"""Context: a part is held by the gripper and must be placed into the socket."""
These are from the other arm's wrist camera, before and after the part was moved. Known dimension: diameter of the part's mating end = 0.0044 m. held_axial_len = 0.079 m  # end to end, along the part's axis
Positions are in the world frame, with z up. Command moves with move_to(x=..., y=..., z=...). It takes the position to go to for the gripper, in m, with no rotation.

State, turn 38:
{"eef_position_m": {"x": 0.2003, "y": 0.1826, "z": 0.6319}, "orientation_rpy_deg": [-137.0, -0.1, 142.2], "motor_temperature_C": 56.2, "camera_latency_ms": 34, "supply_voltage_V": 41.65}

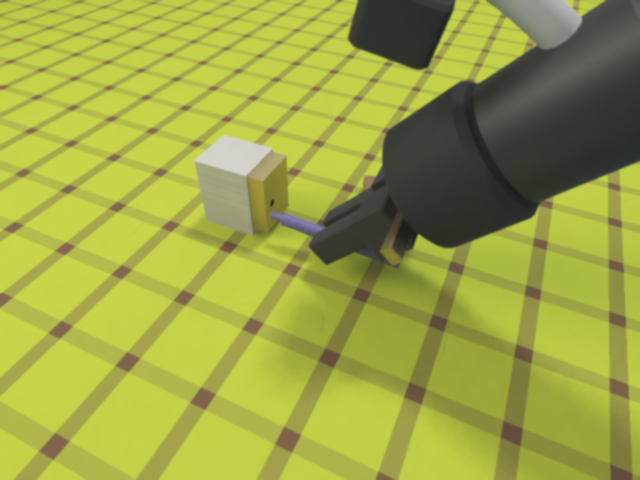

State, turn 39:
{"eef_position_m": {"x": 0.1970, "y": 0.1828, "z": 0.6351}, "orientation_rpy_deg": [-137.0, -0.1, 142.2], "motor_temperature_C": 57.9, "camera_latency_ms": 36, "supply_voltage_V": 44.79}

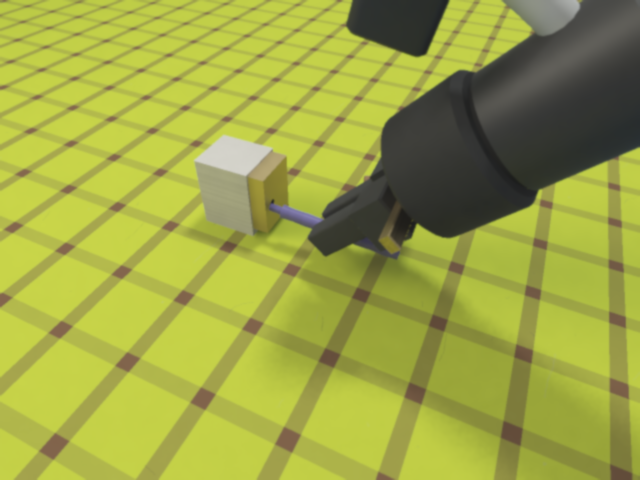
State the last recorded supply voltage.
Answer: 44.79 V
